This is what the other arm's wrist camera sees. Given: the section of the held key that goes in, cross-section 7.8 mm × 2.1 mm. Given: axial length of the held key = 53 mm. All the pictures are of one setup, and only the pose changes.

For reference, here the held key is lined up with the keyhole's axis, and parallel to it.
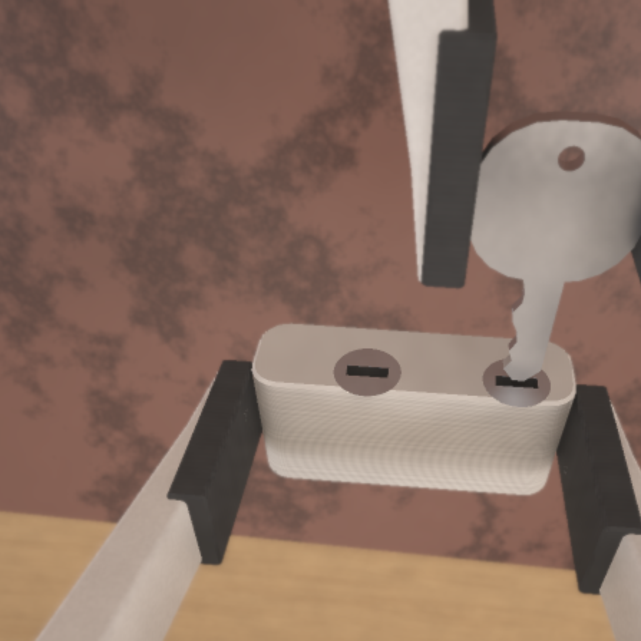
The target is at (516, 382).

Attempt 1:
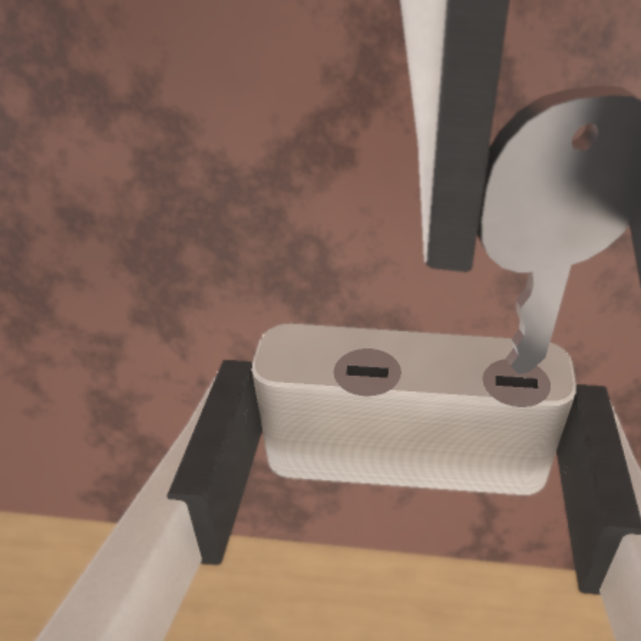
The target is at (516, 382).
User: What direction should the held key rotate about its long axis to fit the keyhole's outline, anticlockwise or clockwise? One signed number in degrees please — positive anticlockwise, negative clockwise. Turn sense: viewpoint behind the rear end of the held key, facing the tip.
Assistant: -22
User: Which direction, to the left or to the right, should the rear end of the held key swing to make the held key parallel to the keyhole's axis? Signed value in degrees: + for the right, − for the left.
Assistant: 0
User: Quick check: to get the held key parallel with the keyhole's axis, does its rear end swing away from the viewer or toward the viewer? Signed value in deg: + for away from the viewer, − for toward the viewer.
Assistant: 1

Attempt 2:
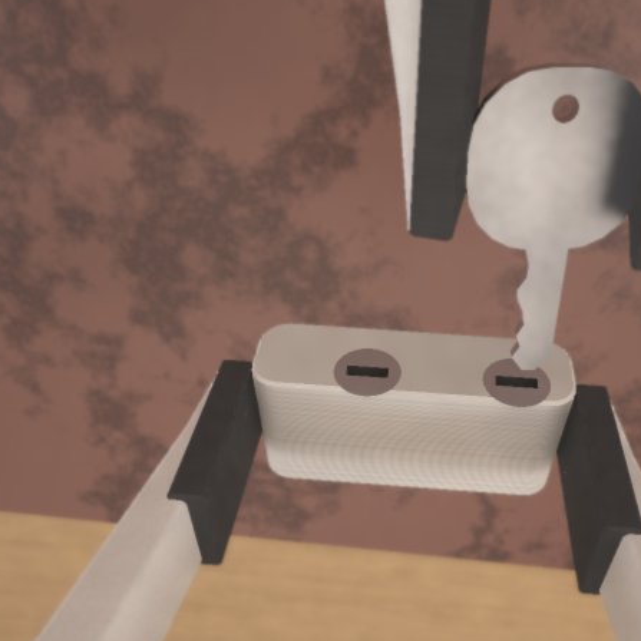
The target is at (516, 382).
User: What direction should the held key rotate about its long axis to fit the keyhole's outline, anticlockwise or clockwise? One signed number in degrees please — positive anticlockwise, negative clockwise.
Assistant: -4
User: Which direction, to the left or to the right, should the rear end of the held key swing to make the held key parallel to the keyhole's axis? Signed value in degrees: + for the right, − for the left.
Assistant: 5
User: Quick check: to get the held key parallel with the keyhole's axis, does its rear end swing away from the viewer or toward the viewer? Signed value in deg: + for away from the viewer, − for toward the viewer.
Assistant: -9

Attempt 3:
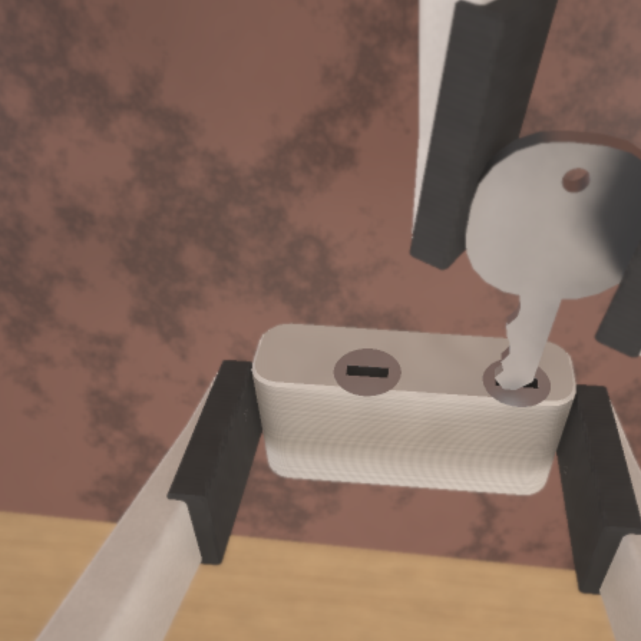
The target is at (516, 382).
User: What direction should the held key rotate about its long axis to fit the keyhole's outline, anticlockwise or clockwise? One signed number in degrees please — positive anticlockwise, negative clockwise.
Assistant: 1
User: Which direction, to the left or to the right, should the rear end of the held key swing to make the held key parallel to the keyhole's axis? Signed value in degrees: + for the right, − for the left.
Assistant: -3
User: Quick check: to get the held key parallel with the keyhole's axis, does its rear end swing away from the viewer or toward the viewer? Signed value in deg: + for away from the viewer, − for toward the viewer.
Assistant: 4

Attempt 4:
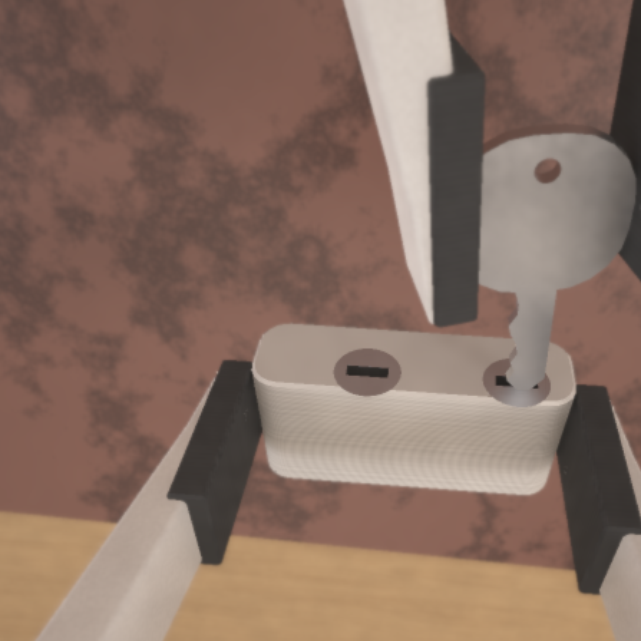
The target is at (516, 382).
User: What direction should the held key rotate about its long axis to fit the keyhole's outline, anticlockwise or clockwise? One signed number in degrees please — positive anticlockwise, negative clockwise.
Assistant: -4
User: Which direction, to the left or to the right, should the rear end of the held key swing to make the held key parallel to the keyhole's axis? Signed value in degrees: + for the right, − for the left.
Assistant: 5

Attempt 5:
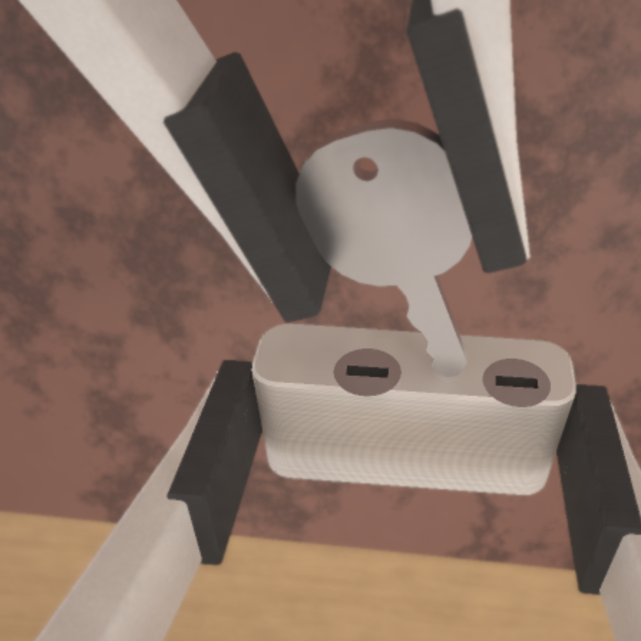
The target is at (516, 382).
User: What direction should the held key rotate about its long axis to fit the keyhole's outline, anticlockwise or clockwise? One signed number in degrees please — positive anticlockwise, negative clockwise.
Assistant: 4
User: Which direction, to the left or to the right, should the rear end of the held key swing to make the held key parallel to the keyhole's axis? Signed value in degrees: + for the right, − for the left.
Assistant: 22

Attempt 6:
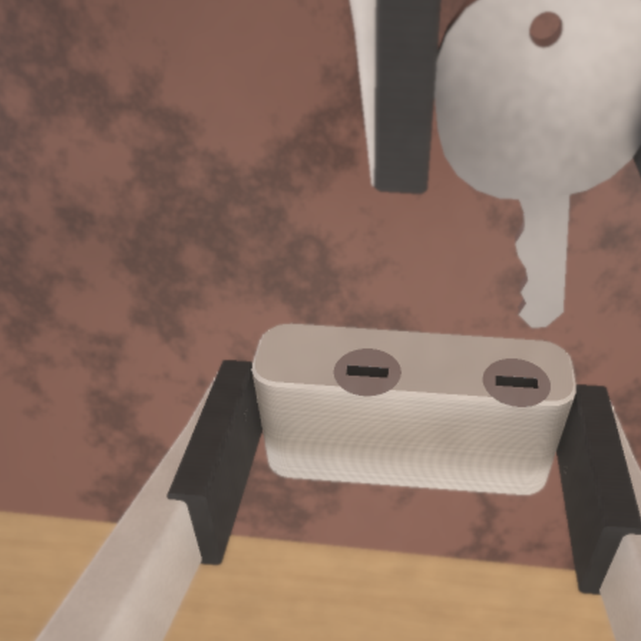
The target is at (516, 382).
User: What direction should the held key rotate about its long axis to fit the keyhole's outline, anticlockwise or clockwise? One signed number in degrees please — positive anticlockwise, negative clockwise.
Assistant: 0
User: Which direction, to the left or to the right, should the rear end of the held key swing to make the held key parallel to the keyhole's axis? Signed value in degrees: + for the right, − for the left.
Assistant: 9
